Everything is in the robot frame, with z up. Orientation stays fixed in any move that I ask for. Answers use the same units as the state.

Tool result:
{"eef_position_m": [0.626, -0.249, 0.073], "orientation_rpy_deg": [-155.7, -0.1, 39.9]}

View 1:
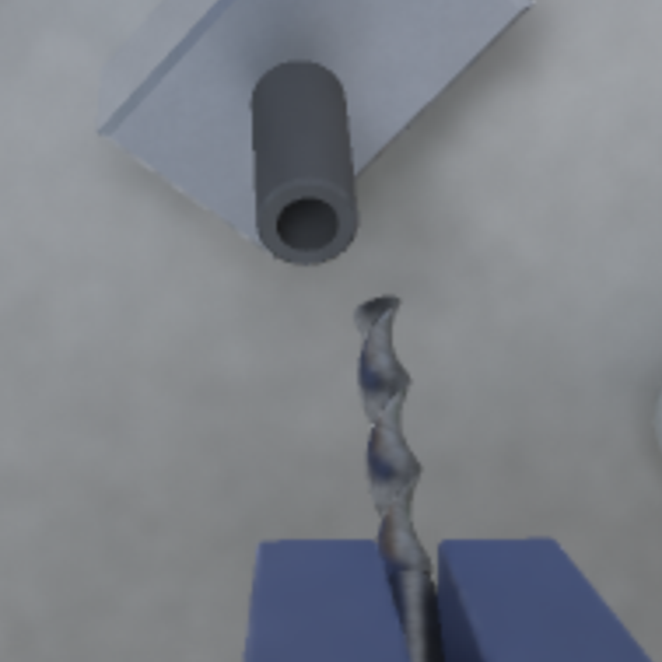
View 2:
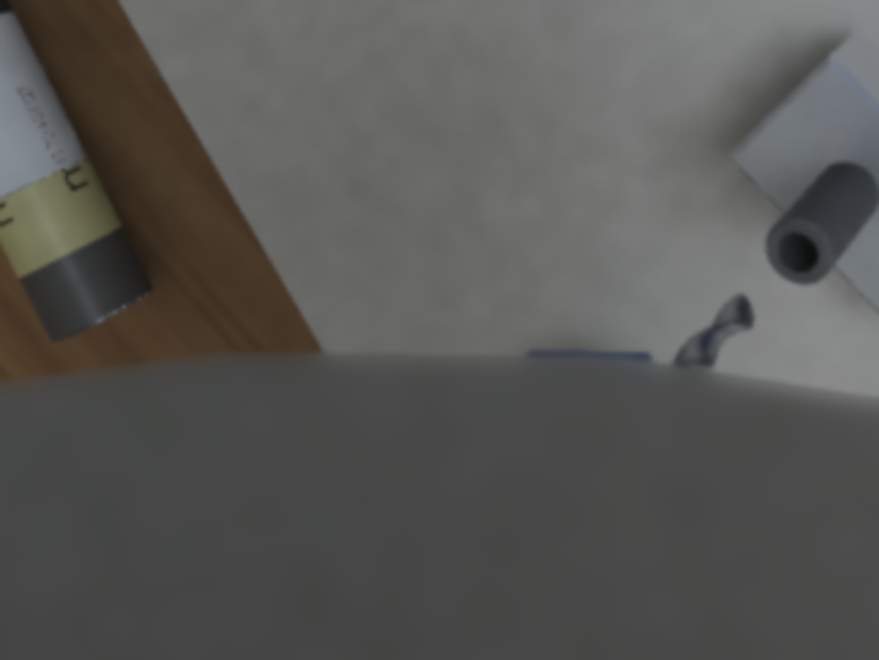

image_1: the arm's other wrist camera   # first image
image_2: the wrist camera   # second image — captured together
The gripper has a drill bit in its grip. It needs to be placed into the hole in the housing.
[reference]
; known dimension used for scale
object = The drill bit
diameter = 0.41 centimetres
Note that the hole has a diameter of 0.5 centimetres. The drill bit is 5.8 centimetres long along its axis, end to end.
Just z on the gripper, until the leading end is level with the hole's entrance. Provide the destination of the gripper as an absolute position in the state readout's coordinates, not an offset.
[0.626, -0.249, 0.067]

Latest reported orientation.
[-155.7, -0.1, 39.9]
